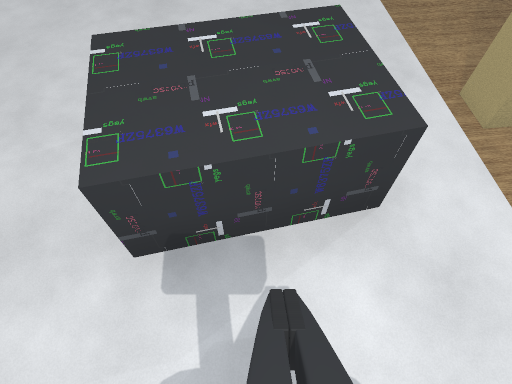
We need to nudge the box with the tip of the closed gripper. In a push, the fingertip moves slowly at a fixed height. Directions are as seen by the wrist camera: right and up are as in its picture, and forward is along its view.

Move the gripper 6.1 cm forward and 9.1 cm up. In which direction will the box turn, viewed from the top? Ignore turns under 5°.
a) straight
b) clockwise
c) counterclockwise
c
